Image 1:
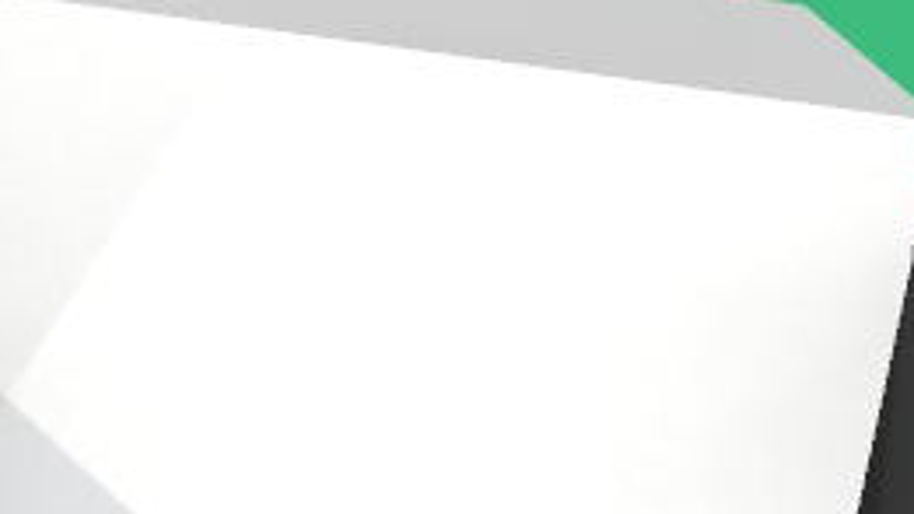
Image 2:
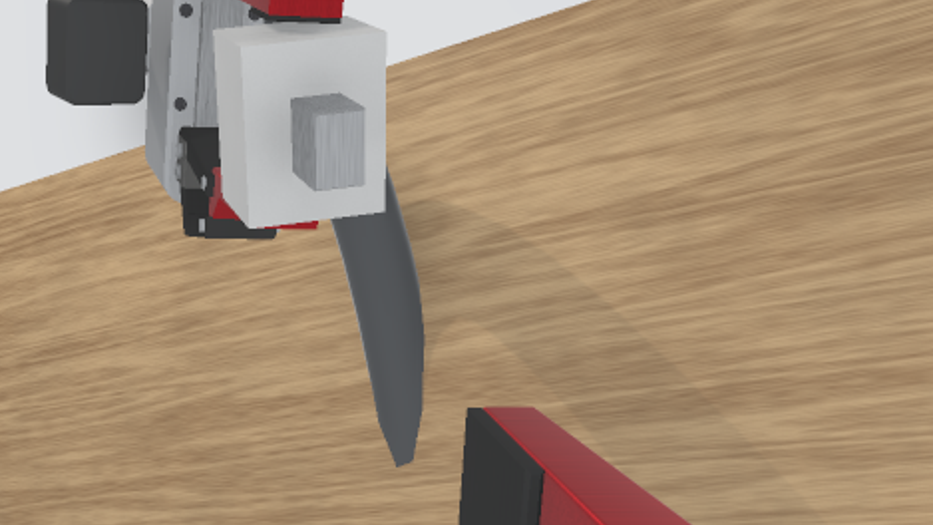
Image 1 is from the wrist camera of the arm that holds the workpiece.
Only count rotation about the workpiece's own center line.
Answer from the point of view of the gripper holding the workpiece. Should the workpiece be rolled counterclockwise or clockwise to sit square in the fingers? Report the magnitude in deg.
Counterclockwise, 8 deg

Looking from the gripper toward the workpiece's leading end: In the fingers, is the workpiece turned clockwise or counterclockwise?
Clockwise

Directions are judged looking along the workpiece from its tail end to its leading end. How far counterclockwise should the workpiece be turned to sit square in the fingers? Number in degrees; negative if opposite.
8

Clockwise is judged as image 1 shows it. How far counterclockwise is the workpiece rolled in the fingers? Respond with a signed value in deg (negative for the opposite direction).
-8
